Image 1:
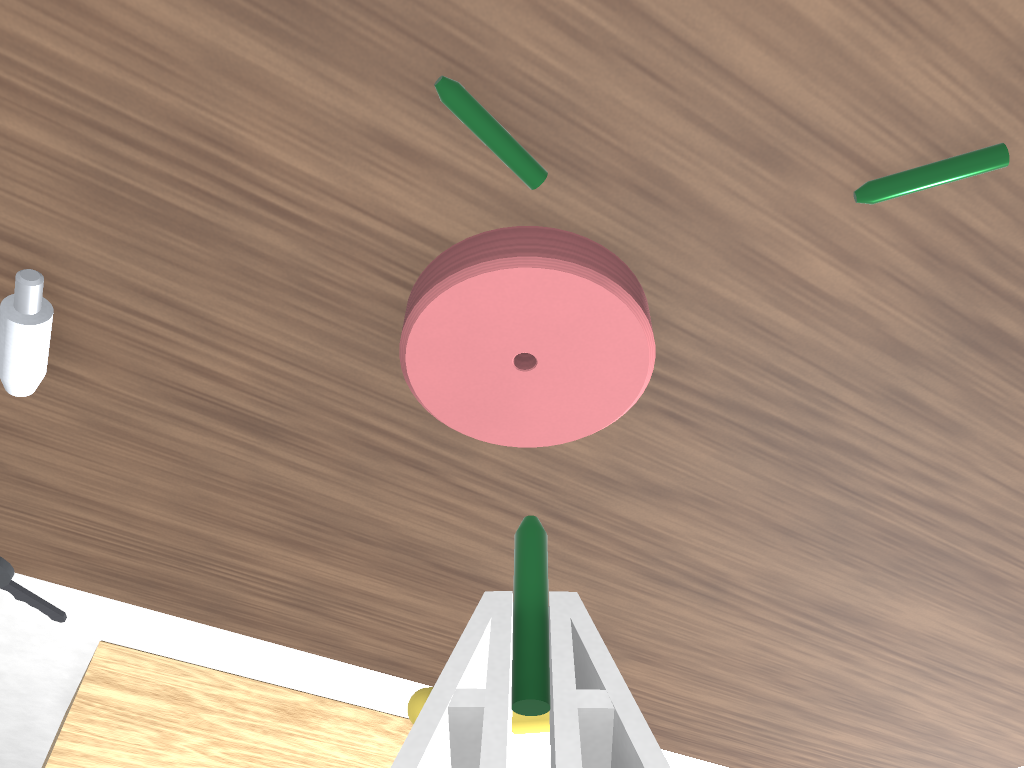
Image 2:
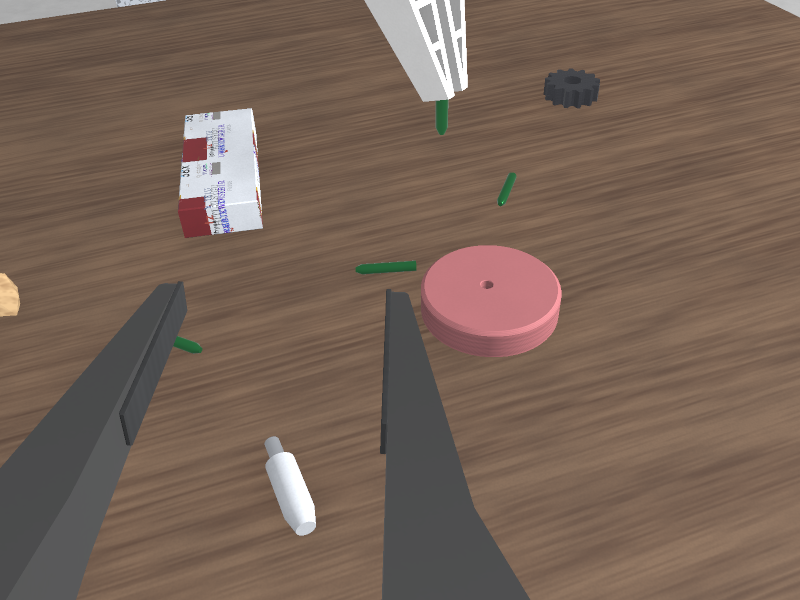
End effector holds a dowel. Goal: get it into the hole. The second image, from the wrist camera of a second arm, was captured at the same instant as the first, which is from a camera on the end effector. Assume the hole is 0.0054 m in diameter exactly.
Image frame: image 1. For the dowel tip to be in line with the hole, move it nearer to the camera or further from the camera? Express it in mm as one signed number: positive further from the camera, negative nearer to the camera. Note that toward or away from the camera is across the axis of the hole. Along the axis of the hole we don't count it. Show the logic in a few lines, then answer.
Image 1: tip at [530, 520], hole at [524, 362]
Image 2: tip at [441, 133], hole at [486, 284]
Let g be the gap along the axis, d the offset away from image 1's camera, and s the offset to the right in image 1
s ≈ 1.3 mm
In image 1 it looks 23.9 mm out along the axis: 0.67 g + 0.74 d = 23.9
In image 2 it looks 58.3 mm out along the axis: 0.77 g - 0.33 d + 0.55 s = 58.3
Solving: g = 63.9 mm, d = -25.5 mm
So: +25.5
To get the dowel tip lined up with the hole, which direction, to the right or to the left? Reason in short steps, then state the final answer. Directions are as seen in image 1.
Tip at [530, 520], hole at [524, 362]
Gap along the axis ≈ 63.8 mm
Pushed straight in, it lands at [531, 271]
Its miss has a component of 5.8 px to the right
Scale that way ≈ 4.49 px/mm
Offset = 5.8 / 4.49 = 1.3 mm
So: Left
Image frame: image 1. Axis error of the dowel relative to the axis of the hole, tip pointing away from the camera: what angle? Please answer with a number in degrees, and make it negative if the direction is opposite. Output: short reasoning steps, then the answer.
Tip at [530, 520]
20 mm back along its center line: [530, 644]
If it were straight, that would be at [530, 644]
The difference has a component of 0.0 px nearer to the camera
At about 3.65 px/mm, that's 0.0 / 3.65 = 0.0 mm
Its tail end leans asin(0.0 / 20) = 0° that way
So: 0
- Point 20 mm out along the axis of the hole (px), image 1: [524, 424]
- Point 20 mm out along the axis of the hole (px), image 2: [489, 247]
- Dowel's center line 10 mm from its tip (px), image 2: [441, 110]
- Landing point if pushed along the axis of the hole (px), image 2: [440, 260]
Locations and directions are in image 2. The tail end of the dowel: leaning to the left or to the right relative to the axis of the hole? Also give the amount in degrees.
0 degrees
